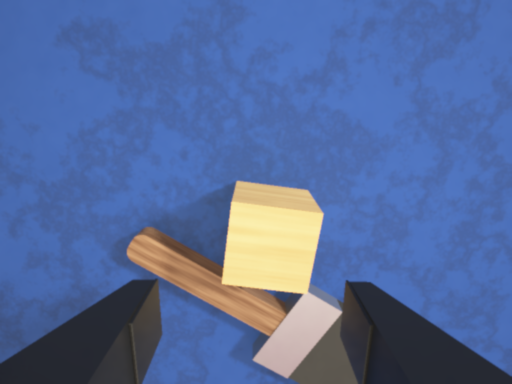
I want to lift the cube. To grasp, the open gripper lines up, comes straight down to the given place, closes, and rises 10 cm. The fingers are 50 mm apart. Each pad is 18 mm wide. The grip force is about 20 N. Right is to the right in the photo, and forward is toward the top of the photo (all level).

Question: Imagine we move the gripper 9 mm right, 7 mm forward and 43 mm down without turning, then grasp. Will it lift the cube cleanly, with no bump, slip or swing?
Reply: No

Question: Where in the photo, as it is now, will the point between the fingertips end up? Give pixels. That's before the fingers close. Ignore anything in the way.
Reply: (273, 225)

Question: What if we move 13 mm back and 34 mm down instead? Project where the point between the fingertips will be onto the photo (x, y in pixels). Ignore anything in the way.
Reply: (252, 281)

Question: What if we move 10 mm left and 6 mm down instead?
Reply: (218, 294)

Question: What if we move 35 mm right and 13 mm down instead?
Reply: (361, 281)

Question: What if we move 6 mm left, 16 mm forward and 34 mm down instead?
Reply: (235, 213)
